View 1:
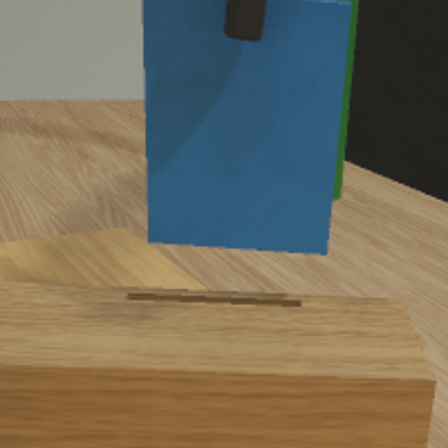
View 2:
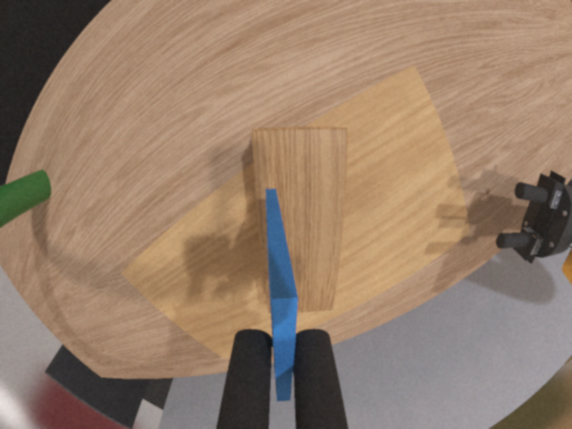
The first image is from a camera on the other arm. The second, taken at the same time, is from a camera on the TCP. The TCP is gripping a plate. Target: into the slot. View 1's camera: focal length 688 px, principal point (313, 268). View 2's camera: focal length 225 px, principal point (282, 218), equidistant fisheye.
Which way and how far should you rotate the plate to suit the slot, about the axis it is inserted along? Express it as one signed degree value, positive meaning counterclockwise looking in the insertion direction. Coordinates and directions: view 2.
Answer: +2°
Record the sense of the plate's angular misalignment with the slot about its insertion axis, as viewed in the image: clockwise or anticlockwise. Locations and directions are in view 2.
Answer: clockwise
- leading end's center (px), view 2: (271, 239)
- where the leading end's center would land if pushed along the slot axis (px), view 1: (237, 301)
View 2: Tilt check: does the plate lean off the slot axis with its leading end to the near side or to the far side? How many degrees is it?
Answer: far side, 1°
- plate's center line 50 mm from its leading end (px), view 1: (243, 110)
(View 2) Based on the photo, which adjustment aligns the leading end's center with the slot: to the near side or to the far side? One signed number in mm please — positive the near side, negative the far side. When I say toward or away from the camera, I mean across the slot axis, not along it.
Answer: -8.3
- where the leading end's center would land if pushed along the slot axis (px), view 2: (273, 224)
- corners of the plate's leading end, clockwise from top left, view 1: (151, 236), (326, 249), (327, 255), (148, 242)
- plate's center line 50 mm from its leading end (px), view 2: (276, 294)
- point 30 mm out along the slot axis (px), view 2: (272, 257)
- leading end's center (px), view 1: (238, 246)
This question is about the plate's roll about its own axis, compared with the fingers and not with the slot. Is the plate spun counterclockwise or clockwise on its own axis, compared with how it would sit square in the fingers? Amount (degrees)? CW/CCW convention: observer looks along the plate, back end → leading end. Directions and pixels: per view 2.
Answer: 0°
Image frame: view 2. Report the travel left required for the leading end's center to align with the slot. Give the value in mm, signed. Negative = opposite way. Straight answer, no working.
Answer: -0.9
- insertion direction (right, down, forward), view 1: [-0.07, 0.93, 0.36]
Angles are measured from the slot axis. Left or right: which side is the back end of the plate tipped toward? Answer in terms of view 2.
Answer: Right
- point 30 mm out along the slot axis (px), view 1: (216, 224)
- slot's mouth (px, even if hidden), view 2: (273, 234)
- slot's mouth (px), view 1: (215, 299)
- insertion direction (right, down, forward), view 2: [0.00, -0.41, 0.91]
